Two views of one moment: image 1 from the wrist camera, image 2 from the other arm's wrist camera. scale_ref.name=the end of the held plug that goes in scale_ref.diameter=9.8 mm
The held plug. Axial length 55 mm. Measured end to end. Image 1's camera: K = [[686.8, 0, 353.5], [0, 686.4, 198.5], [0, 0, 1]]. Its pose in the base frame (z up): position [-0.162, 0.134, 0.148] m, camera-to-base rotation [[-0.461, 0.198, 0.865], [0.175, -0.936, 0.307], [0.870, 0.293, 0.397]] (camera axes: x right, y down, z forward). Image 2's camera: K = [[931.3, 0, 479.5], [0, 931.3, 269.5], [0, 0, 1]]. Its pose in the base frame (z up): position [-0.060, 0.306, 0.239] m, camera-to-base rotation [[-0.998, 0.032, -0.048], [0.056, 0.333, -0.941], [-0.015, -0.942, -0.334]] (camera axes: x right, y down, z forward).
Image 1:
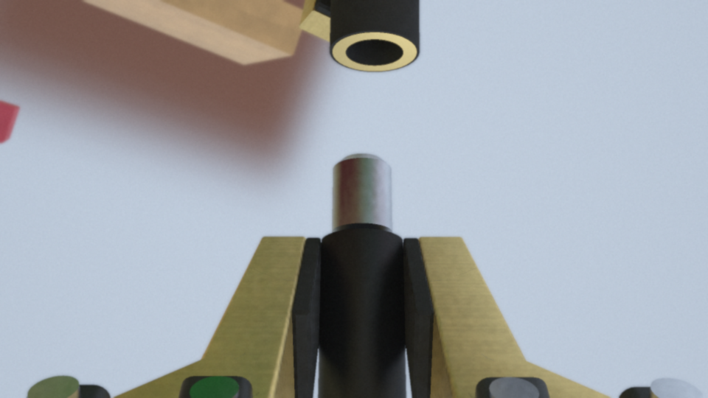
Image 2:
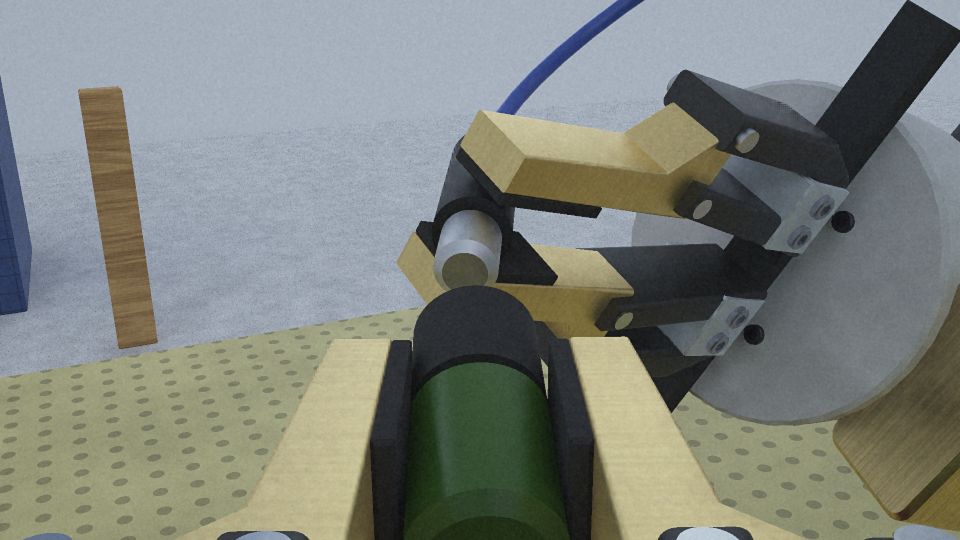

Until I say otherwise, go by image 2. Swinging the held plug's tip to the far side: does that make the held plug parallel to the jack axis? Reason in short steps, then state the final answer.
Tip at (464, 273)
30 mm back along its center line: (478, 196)
If it were straight, that would be at (461, 190)
The difference has a component of 6.8 px to the far side
At about 5.17 px/mm, that's 6.8 / 5.17 = 1.3 mm
Its rear end leans asin(1.3 / 30) = 2° that way, so its tip points to the near side
Answer: yes
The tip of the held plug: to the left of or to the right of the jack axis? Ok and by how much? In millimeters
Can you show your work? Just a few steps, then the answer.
Tip at (464, 273), jack at (474, 338)
Gap along the axis ≈ 20.1 mm
Pushed straight in, it lands at (468, 349)
Its miss has a component of 7.3 px left
Scale that way ≈ 7.76 px/mm
Offset = 7.3 / 7.76 = 0.9 mm
Answer: left, 0.9 mm
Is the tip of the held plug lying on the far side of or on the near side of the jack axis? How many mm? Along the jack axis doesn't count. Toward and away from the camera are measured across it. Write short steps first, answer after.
Image 2: tip at (464, 273), jack at (474, 338)
Image 1: tip at (362, 161), jack at (374, 52)
Let g be the gap along the axis, d the offset away from image 2's camera, and s the offset to the right in image 2
s ≈ -0.9 mm
In image 2 it looks 9.7 mm out along the axis: 0.55 g - 0.83 d - 0.01 s = 9.7
In image 1 it looks 17.9 mm out along the axis: 0.89 g - 0.23 d - 0.39 s = 17.9
Solving: g = 20.2 mm, d = 1.7 mm
Answer: far side, 1.7 mm
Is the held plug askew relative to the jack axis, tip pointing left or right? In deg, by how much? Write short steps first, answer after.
Tip at (464, 273)
30 mm back along its center line: (478, 196)
If it were straight, that would be at (461, 190)
The difference has a component of 17.1 px right
At about 5.66 px/mm, that's 17.1 / 5.66 = 3.0 mm
Its rear end leans asin(3.0 / 30) = 6° that way, so its tip points left
Answer: left, 6 deg
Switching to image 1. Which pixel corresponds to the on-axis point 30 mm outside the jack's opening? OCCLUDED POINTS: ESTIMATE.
(373, 219)
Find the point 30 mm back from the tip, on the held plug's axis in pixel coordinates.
(362, 342)
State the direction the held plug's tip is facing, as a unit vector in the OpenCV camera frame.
[0.00, -0.93, 0.36]
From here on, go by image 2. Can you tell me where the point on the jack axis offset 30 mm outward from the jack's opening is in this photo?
(469, 232)
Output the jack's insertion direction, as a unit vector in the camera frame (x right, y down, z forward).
[0.04, 0.49, -0.87]
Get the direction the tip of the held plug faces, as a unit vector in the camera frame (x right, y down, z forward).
[-0.07, 0.45, -0.89]
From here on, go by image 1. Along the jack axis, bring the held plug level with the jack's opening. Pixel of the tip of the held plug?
(363, 52)
